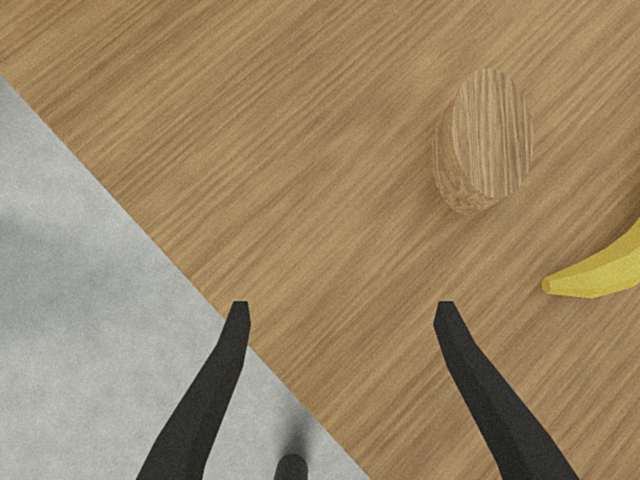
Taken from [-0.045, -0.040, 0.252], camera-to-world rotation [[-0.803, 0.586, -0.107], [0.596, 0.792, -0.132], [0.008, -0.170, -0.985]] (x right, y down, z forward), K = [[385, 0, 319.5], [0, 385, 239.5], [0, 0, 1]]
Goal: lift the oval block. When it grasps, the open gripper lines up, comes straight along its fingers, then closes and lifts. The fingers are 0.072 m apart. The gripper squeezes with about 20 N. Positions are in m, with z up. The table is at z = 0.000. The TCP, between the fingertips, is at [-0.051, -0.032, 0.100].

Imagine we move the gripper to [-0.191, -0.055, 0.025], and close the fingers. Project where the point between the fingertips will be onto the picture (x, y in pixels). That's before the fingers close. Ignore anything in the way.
[490, 146]

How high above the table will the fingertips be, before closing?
0.025 m

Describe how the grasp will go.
It's held firmly, and lifts cleanly.

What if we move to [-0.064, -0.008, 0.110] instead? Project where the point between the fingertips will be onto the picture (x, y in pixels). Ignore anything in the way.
[413, 346]

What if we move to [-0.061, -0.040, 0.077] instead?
[346, 285]

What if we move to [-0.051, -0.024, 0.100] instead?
[355, 330]

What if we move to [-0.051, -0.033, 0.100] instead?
[340, 311]

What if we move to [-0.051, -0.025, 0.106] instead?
[355, 329]

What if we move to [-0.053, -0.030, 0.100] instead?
[349, 316]

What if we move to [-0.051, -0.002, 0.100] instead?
[390, 378]
